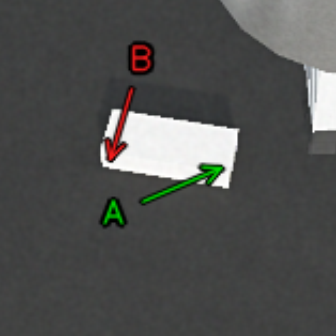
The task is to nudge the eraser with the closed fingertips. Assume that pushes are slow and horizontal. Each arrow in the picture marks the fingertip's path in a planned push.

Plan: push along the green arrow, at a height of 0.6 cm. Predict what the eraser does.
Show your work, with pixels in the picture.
The push goes from (142, 201) to (220, 168).
In the picture, it goes mostly right.
The center of mass is at (170, 148).
The push's line passes below the center of mass.
Pushing right, below the center of mass, turns it counterclockwise.
Answer: It slides, and turns counterclockwise by about 25° (seen from above).
